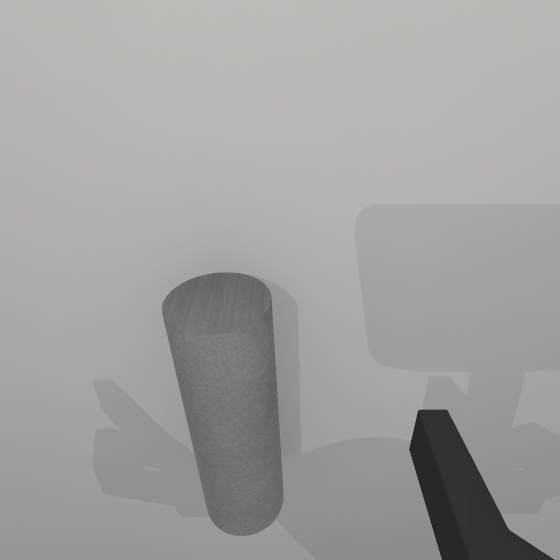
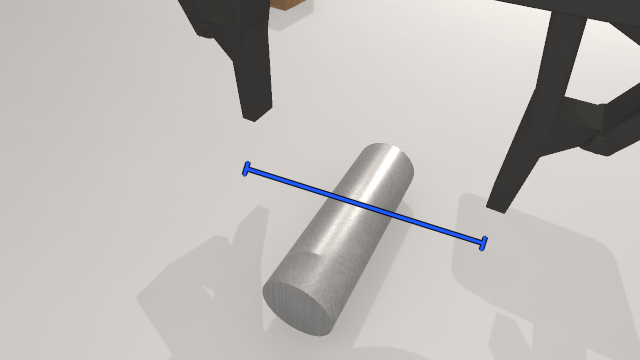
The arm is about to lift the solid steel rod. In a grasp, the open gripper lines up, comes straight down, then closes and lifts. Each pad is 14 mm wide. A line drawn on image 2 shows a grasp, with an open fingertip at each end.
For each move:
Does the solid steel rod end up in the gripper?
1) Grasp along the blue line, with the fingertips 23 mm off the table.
No.
